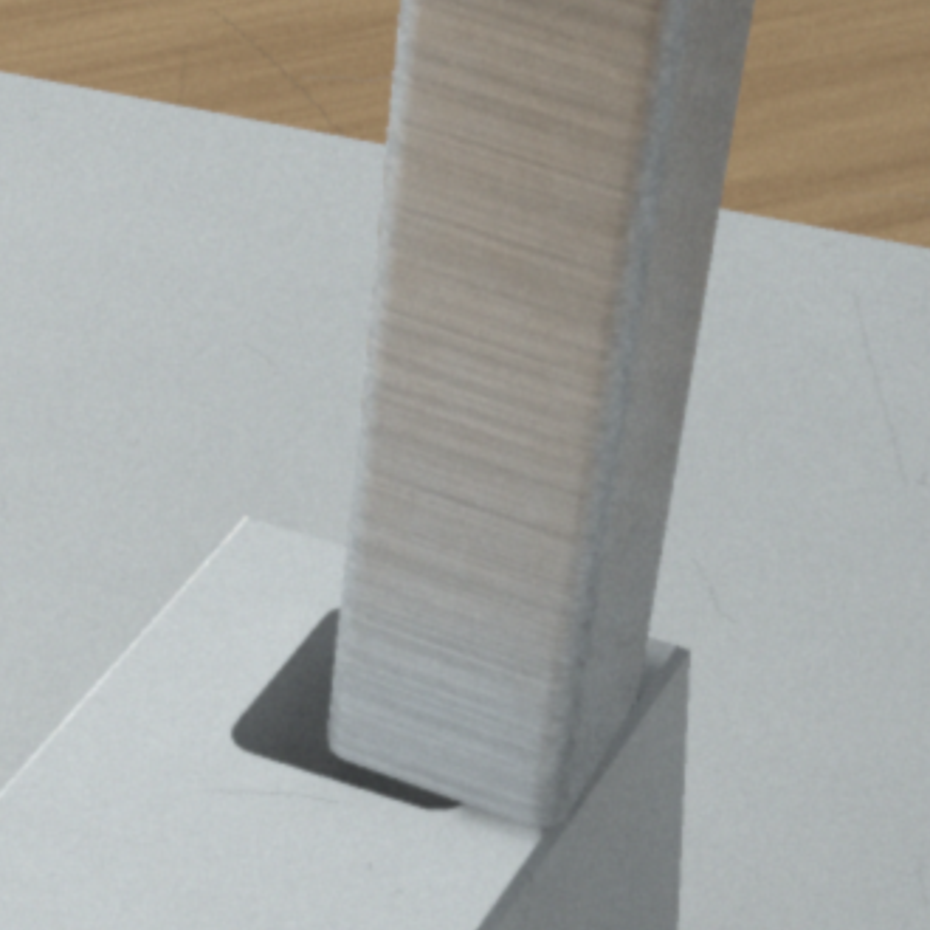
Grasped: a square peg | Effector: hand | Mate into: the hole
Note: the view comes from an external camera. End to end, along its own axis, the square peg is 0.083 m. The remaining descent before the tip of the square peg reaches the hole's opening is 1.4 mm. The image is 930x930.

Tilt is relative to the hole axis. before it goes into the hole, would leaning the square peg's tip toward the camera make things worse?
no
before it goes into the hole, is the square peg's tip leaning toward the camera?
no
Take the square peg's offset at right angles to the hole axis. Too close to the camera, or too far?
Too close.
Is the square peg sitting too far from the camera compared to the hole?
No
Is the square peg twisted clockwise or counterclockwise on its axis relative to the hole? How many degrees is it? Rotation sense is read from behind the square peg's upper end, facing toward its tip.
3 deg counterclockwise
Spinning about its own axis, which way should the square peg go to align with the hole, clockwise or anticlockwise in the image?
It should go clockwise.
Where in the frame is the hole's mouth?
(394, 704)
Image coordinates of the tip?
(484, 715)
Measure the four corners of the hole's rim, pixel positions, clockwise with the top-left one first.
(339, 597), (567, 666), (454, 819), (217, 743)
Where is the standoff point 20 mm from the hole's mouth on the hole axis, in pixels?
(390, 431)
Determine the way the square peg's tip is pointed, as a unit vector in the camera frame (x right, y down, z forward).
[-0.10, 0.77, 0.63]
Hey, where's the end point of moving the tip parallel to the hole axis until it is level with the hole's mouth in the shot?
(484, 732)
